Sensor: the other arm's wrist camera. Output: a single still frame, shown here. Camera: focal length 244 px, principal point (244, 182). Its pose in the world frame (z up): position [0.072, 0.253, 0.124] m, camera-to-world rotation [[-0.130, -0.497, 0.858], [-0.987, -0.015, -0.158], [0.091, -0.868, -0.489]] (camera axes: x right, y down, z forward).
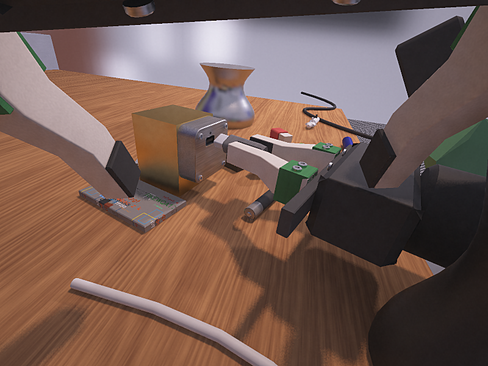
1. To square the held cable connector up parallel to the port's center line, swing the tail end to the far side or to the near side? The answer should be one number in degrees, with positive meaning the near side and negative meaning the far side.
-6
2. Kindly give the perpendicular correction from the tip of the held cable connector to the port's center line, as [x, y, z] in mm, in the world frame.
[-5.1, 3.5, 0.4]
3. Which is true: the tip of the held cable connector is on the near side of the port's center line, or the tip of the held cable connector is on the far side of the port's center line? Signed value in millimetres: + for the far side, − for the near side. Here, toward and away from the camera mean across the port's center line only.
+5.8
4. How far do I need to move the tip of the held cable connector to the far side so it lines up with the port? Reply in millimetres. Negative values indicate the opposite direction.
-5.8
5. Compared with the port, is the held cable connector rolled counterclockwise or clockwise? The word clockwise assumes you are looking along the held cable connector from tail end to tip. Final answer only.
counterclockwise
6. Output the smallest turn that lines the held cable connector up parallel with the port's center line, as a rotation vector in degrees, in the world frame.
[-1, 0, 7]
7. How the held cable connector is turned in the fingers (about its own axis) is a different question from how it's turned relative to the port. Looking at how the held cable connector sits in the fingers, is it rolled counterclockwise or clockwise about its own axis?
counterclockwise
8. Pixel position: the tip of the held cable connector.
(218, 140)
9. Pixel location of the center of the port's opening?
(210, 140)
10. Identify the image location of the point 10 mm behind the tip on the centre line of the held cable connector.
(228, 143)
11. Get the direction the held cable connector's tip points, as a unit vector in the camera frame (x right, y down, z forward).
[-0.83, -0.35, 0.44]
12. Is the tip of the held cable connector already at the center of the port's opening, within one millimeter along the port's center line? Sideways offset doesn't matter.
no
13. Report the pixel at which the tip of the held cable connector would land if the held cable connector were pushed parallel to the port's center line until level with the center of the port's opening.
(214, 139)
